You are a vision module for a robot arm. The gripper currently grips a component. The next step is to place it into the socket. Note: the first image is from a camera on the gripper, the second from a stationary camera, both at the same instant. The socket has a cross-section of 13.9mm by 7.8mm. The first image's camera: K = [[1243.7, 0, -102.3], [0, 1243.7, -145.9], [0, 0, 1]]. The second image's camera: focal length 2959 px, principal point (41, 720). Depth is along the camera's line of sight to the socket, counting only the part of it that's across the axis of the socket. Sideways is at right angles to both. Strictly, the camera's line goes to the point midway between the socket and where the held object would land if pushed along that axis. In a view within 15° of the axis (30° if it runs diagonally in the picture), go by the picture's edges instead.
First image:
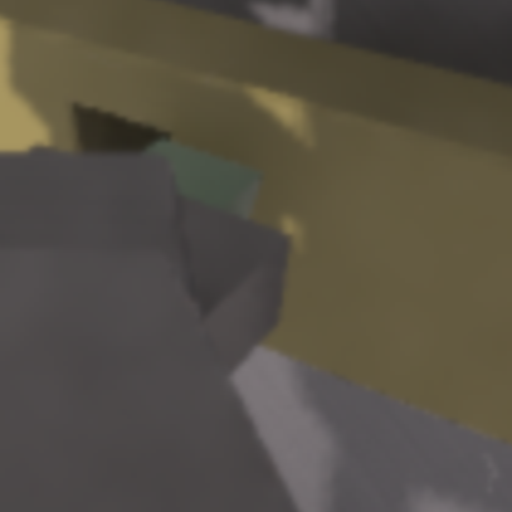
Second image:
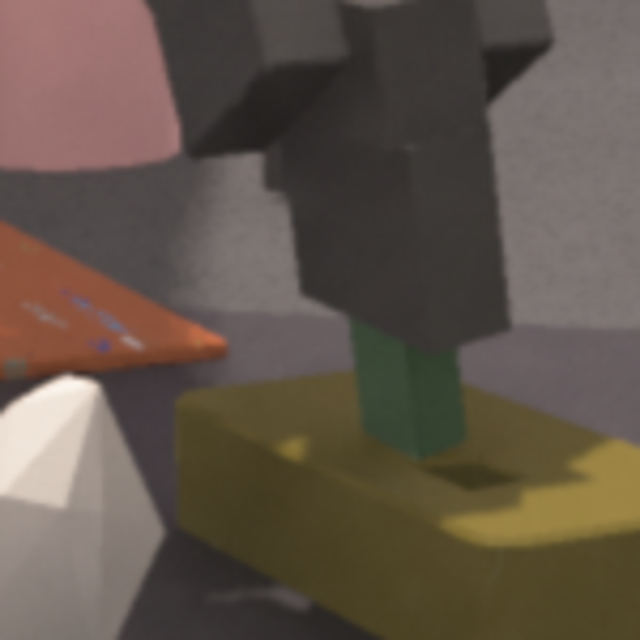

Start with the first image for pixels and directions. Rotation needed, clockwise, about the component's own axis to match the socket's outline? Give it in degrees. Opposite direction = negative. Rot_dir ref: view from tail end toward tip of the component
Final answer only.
0

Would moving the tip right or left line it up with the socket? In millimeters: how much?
11.1 mm left

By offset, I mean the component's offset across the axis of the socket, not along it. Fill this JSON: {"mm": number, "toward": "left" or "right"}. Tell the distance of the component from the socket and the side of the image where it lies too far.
{"mm": 11.1, "toward": "right"}

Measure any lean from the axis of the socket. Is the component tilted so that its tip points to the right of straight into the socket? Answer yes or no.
yes

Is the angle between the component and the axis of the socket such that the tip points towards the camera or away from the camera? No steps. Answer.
away

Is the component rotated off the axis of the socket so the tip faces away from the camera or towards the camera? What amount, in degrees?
7 deg away

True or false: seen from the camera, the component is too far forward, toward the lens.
True
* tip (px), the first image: (210, 182)
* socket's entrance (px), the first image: (118, 145)
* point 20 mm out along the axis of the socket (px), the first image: (42, 226)
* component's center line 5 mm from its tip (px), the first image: (192, 196)
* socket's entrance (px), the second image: (471, 471)
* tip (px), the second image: (417, 439)
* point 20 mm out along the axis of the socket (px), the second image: (473, 294)
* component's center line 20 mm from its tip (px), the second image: (397, 273)
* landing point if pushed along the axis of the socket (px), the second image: (417, 447)
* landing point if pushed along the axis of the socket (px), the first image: (213, 178)

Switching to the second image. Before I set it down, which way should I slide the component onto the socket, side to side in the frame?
Right

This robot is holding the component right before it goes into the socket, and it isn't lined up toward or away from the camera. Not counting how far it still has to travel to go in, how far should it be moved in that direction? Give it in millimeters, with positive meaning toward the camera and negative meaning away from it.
+11.2 mm

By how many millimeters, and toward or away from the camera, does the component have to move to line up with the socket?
11.2 mm toward the camera.

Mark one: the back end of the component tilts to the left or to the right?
left

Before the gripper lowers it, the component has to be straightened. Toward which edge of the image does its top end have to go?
Right
